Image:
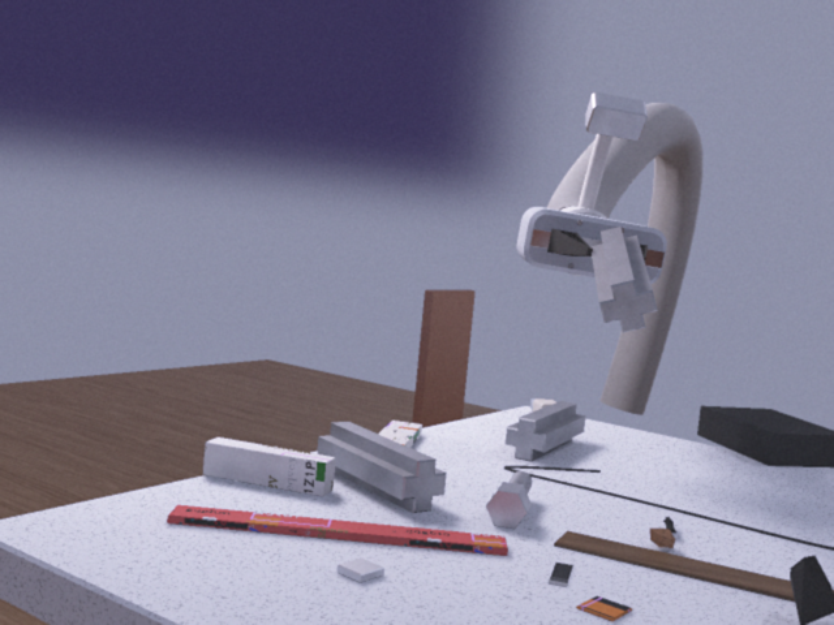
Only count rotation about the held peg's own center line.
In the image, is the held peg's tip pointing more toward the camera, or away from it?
Toward

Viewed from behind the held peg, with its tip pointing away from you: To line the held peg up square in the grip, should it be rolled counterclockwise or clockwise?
Counterclockwise

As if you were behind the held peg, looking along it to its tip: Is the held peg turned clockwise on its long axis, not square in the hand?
Yes
